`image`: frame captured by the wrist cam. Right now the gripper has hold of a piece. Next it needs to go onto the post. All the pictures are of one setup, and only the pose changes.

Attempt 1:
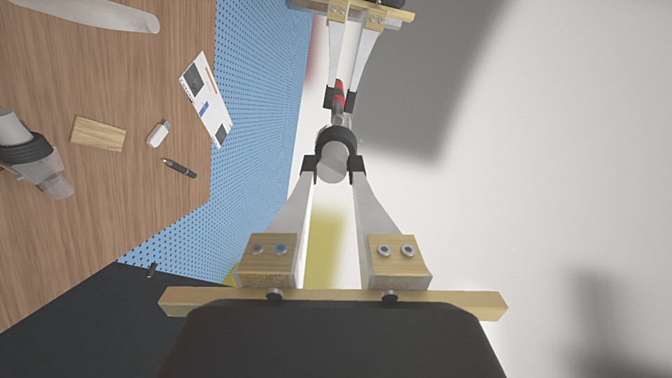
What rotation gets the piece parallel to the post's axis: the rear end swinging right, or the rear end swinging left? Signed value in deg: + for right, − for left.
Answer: 6

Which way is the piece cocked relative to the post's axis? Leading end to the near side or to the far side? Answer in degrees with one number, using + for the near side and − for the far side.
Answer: -1
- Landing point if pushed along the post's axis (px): (341, 120)

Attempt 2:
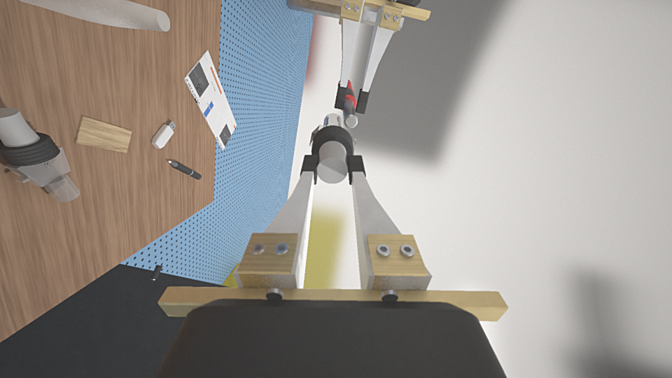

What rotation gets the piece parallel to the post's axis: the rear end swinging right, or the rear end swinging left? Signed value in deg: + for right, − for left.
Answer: 0

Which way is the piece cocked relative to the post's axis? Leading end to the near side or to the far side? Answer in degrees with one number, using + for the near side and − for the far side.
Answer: 0
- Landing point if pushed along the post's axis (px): (333, 122)
